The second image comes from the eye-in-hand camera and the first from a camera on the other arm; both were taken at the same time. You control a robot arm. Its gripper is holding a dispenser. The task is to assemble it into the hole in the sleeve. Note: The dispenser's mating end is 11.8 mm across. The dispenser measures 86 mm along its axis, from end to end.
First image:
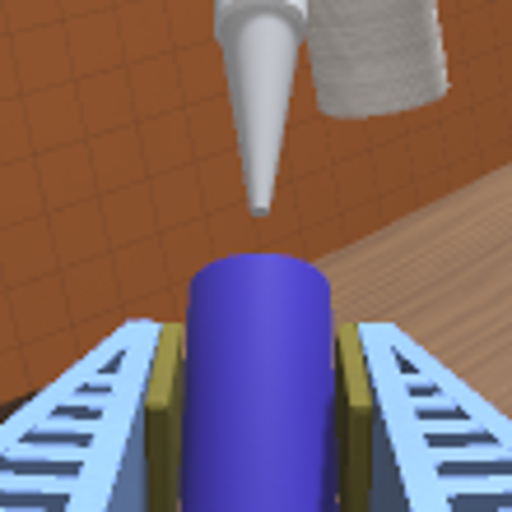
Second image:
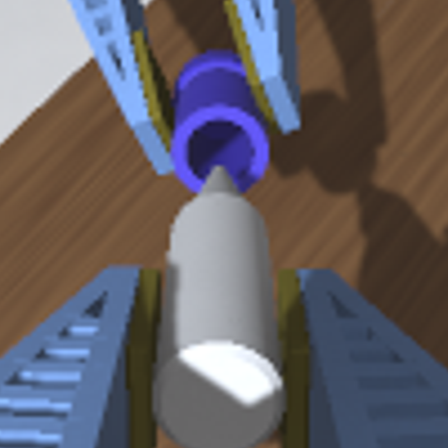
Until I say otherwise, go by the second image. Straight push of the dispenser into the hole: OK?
Yes. It's lined up and straight, so guide it straight in.
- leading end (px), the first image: (259, 212)
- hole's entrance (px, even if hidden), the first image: (259, 293)
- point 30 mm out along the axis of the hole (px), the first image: (260, 111)
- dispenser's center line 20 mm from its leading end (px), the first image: (260, 97)
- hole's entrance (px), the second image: (219, 152)
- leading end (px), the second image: (219, 172)
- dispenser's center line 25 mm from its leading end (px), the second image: (219, 219)
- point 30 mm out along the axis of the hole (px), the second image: (219, 203)
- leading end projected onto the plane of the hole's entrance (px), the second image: (219, 152)
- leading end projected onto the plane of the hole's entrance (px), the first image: (259, 293)
